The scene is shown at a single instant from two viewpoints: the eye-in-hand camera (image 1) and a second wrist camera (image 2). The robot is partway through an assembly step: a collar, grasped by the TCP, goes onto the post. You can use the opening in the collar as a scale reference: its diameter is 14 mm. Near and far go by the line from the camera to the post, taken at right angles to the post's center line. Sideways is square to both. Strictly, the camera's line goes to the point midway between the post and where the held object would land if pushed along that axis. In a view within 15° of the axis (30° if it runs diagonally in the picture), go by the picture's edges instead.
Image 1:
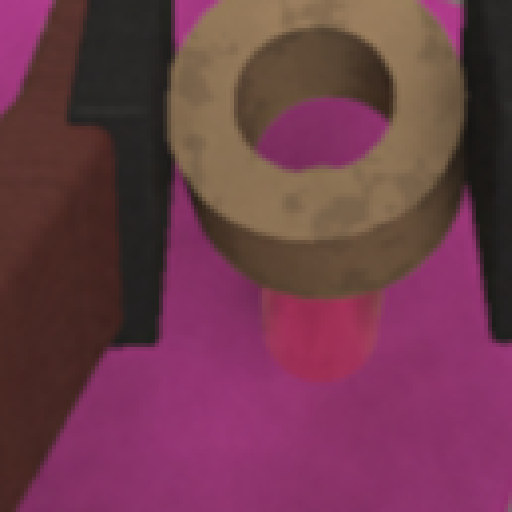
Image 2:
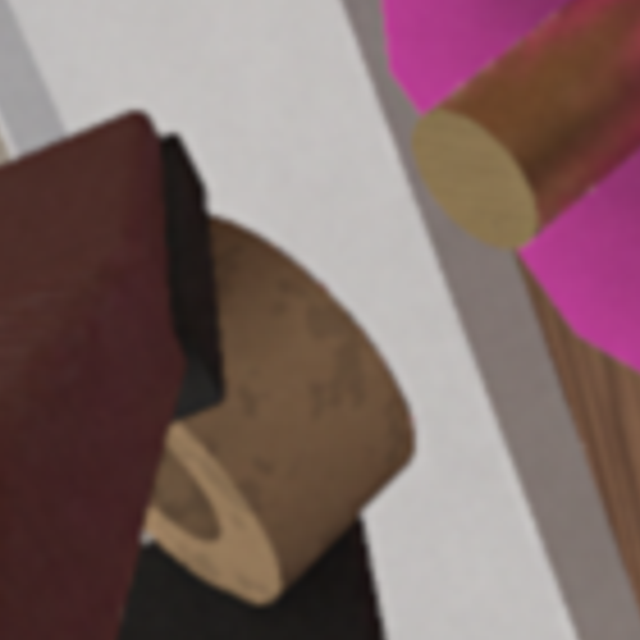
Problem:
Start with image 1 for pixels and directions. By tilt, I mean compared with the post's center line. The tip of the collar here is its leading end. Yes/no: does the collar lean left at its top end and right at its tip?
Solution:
yes
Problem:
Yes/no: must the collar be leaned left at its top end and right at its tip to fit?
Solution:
no
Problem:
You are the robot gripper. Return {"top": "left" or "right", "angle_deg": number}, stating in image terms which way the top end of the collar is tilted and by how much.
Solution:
{"top": "left", "angle_deg": 5.4}
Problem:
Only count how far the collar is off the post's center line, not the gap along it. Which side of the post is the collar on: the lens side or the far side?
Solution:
the lens side
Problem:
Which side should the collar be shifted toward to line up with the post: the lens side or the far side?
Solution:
the far side
